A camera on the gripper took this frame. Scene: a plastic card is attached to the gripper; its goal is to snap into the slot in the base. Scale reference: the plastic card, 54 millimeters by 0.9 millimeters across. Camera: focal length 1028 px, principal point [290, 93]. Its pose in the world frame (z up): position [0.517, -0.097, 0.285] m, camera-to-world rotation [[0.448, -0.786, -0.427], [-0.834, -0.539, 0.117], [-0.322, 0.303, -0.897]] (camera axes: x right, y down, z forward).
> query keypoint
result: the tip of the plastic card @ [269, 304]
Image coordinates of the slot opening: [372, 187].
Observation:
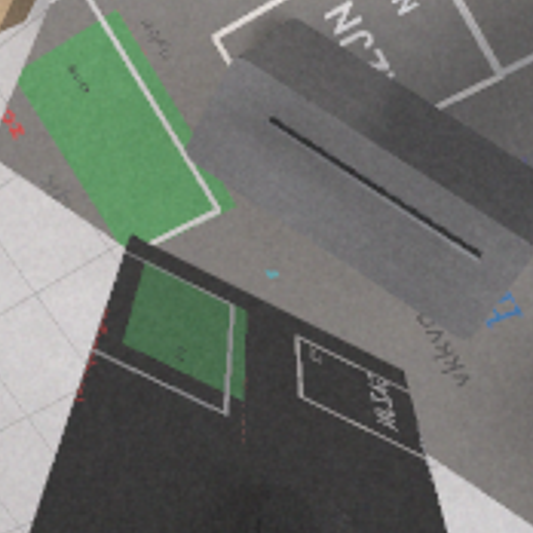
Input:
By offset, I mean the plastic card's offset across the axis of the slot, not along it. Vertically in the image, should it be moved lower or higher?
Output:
Higher
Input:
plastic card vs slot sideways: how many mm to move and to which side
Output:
5 mm, right
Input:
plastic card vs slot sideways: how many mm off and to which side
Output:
5 mm, left
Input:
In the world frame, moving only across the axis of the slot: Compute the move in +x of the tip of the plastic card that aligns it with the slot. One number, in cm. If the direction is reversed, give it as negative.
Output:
0.4
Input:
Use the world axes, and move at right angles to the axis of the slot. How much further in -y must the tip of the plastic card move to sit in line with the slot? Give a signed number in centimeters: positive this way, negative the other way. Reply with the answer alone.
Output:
0.4
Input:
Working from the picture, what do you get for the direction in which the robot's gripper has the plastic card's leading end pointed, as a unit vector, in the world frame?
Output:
[-0.24, 0.26, -0.93]
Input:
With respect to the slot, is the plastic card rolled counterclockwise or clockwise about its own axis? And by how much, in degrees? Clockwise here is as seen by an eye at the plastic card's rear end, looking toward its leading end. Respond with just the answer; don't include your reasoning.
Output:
0 degrees
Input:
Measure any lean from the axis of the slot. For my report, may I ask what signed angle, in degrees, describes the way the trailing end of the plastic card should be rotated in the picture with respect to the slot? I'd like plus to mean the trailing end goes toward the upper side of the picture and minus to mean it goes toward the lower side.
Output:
-5°
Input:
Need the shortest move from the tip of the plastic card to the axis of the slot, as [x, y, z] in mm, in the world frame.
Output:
[3.7, -4.0, 0.0]
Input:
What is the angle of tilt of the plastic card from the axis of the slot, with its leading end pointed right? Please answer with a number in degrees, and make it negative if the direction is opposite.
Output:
-20
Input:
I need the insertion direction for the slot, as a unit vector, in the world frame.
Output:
[0.00, 0.00, -1.00]
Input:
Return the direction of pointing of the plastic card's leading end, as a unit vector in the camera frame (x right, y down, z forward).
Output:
[-0.03, -0.23, 0.97]
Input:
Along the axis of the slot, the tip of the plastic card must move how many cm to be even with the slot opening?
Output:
5.2 cm
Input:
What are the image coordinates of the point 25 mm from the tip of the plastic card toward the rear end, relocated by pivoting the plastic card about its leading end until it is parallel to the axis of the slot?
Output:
[213, 384]
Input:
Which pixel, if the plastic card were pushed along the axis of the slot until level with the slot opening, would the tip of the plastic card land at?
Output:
[349, 190]
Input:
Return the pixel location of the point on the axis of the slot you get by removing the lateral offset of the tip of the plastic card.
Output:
[297, 303]
